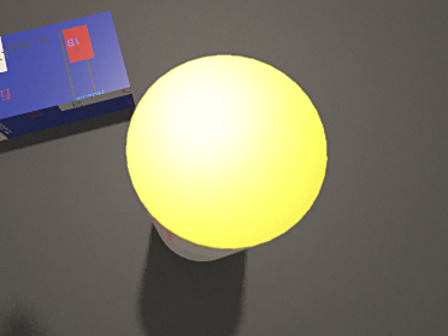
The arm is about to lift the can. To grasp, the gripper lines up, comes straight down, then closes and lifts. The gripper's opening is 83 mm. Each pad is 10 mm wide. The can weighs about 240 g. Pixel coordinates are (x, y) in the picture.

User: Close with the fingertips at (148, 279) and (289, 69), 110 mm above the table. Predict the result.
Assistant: It's held firmly, and lifts cleanly.
